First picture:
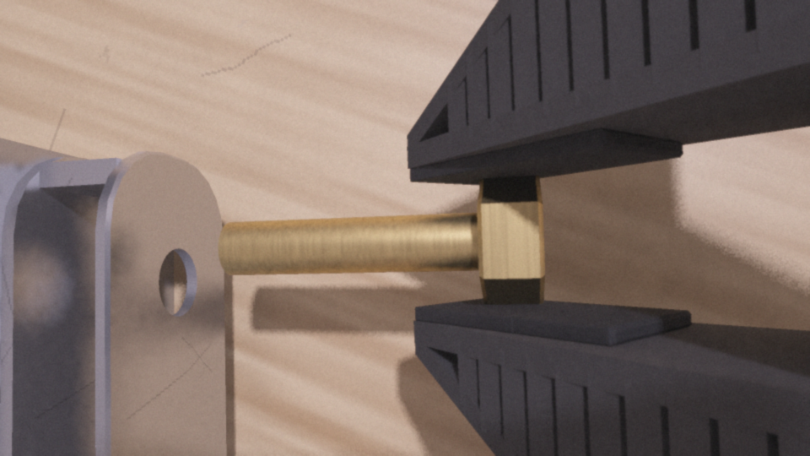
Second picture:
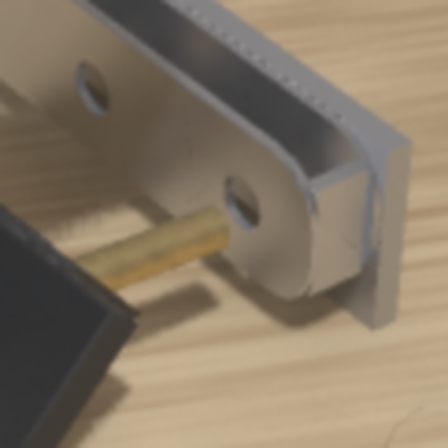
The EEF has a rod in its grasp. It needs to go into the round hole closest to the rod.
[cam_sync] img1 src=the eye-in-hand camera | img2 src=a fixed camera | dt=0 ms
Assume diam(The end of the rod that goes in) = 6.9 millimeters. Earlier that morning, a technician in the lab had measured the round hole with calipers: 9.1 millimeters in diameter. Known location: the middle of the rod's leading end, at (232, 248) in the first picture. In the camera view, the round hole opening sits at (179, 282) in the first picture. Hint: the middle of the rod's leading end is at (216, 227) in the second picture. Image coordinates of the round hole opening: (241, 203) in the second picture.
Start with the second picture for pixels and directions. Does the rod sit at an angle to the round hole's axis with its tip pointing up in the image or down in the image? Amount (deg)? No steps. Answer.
Down, 2°
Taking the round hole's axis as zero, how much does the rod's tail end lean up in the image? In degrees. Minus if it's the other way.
2
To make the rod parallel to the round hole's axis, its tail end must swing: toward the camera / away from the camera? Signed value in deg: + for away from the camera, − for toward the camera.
1
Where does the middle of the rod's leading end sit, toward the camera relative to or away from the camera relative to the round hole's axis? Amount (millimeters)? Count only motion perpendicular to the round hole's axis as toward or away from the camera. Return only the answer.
Toward, 4 mm
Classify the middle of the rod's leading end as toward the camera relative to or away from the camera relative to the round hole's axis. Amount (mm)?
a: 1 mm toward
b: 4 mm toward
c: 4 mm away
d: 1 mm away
b
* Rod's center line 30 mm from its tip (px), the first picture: (463, 241)
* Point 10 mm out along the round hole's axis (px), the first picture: (249, 279)
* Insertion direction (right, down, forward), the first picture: [-0.99, 0.04, 0.15]
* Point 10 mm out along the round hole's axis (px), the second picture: (190, 225)
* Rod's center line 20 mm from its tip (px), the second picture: (108, 269)
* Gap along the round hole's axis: 8 mm
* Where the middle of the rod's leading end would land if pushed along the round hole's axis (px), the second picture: (259, 208)
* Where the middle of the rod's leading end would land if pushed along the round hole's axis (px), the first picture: (172, 251)
